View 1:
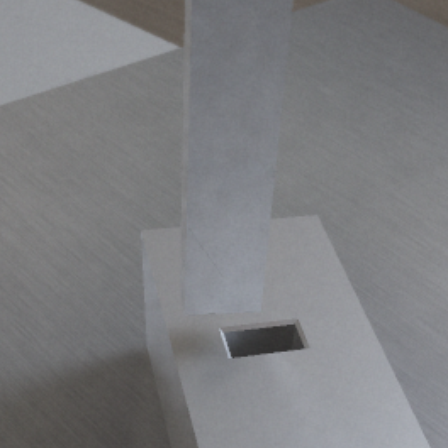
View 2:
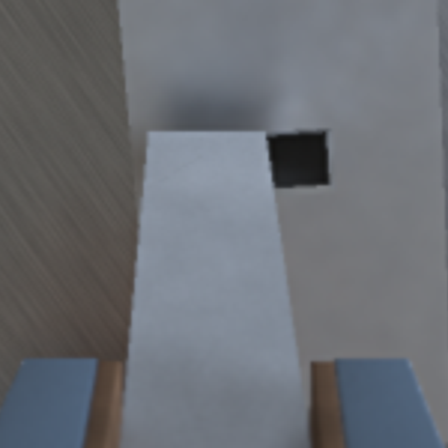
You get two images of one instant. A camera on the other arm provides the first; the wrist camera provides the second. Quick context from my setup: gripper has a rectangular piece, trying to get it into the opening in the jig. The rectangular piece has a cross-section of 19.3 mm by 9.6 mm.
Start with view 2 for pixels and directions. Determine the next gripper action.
Turn the rectangular piece 4 degrees anticlockwise, as seen from its tail end. Move the rectangular piece 1.11 cm to the right and 0.48 cm further from the camera. Then guide it straight in.

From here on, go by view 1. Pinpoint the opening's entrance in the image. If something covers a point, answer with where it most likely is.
(264, 337)

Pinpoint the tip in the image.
(220, 303)

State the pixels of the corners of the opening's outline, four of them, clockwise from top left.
(223, 329), (295, 321), (305, 346), (231, 355)

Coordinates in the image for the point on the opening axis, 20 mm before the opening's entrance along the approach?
(269, 277)

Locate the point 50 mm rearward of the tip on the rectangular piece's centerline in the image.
(231, 118)

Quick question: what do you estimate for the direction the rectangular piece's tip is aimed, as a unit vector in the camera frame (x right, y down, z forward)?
[-0.11, 0.68, 0.72]

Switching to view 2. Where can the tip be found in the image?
(206, 157)

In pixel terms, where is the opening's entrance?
(272, 164)

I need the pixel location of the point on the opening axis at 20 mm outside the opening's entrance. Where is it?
(275, 212)

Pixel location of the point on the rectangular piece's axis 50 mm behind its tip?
(210, 289)

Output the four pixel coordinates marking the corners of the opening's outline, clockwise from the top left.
(213, 141), (327, 133), (330, 187), (217, 194)

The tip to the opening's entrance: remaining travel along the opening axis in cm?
0.86 cm

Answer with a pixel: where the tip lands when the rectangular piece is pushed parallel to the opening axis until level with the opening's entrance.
(208, 138)

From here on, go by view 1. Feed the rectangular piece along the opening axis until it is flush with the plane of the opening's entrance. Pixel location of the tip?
(219, 328)

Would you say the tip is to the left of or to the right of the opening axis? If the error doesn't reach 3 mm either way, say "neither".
left

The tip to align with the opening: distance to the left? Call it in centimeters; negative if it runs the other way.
-1.18
